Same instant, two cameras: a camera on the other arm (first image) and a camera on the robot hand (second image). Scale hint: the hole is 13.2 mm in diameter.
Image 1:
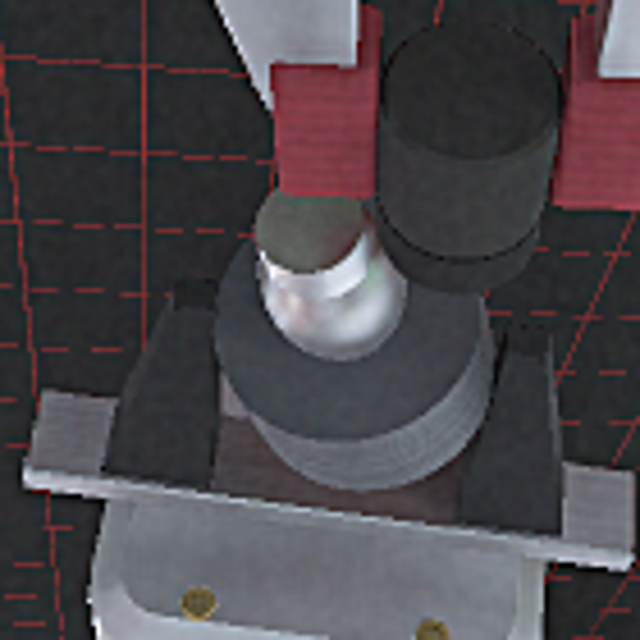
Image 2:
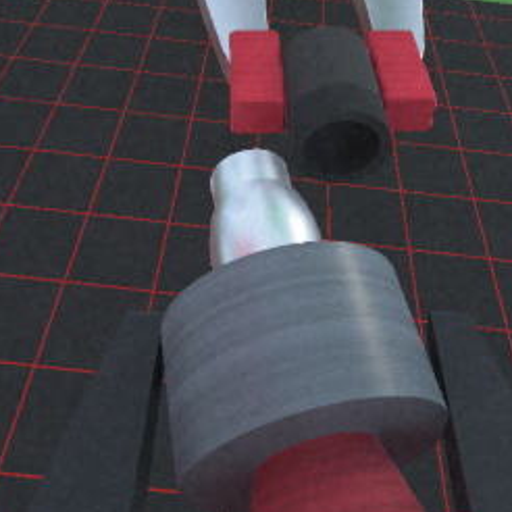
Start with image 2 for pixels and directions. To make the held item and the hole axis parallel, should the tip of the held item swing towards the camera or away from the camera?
Away

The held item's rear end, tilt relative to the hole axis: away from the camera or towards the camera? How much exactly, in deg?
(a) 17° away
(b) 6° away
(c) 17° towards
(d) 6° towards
b

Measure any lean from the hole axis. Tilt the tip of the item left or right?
Right

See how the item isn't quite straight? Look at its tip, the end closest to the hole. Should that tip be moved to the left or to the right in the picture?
Right

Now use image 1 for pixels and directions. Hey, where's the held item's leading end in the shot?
(309, 224)

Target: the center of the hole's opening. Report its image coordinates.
(457, 223)

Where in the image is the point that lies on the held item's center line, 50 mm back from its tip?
(378, 388)

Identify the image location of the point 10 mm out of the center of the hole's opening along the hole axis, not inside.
(452, 270)

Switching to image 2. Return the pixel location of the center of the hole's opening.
(341, 148)

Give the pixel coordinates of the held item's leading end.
(247, 173)

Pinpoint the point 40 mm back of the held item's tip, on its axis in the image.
(310, 433)

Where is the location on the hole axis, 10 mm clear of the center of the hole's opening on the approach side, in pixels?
(350, 195)

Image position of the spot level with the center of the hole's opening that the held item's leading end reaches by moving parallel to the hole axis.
(247, 156)

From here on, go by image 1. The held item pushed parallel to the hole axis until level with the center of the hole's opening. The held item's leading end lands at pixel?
(308, 205)

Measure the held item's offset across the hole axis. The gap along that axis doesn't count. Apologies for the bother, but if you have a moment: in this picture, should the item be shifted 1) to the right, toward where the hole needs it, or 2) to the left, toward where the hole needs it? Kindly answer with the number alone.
1

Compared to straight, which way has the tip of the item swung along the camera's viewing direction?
Toward the camera

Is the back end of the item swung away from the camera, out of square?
Yes
